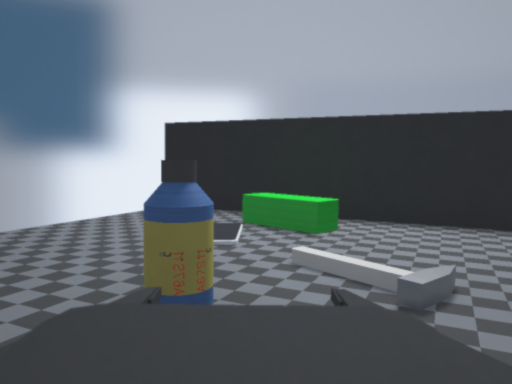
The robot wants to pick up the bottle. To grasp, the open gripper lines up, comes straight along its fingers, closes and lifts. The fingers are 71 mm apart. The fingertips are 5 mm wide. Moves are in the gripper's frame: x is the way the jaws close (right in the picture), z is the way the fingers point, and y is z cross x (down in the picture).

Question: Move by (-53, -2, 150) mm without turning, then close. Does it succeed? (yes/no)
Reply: yes
